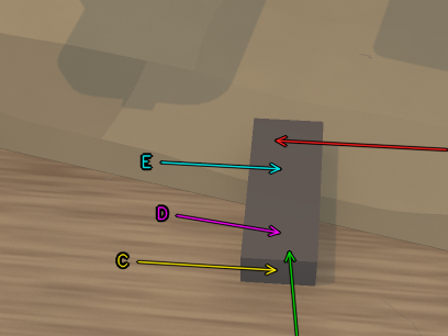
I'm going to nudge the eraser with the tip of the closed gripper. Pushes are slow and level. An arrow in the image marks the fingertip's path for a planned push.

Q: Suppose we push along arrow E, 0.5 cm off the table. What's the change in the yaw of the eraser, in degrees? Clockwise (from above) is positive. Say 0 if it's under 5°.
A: 20
